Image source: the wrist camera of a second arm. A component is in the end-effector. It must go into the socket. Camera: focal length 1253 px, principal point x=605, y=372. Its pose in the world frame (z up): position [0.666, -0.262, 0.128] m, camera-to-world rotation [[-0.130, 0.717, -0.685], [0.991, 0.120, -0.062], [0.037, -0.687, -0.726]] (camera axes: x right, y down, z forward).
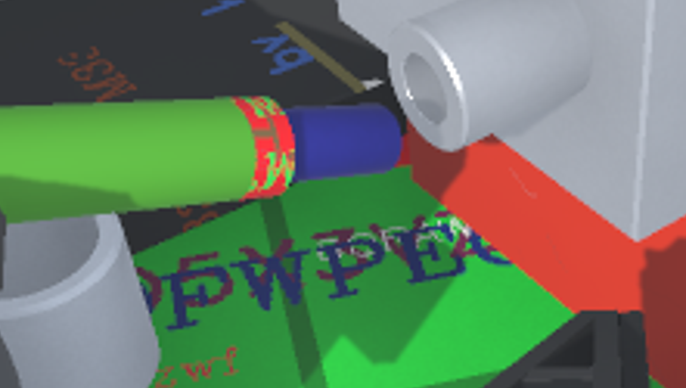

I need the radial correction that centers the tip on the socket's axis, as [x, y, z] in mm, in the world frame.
[-3.1, -3.5, -0.4]
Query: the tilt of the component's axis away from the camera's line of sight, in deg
52 deg
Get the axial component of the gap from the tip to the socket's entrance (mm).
9 mm
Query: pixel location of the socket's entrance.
x=424, y=89
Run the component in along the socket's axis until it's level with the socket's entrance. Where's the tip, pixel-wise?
x=451, y=107
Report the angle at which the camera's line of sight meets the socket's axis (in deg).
63 deg
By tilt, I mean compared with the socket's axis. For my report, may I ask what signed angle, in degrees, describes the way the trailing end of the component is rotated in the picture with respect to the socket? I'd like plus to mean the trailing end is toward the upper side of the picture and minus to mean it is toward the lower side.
+16°
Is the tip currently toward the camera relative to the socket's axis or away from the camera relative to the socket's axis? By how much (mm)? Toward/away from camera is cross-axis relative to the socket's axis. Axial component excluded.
Toward, 4 mm
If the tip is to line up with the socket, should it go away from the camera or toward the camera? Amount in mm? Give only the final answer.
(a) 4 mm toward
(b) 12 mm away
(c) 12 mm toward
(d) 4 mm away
d
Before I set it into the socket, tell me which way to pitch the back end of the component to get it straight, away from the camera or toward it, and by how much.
Away from the camera by 15°
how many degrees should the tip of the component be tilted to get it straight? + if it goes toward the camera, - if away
+15°
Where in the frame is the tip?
x=381, y=138
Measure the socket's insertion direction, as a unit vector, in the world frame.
[-0.76, 0.66, 0.00]
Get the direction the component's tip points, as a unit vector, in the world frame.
[-0.72, 0.60, -0.36]
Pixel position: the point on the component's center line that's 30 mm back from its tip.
x=82, y=160
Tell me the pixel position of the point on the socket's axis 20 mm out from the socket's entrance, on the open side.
x=252, y=164
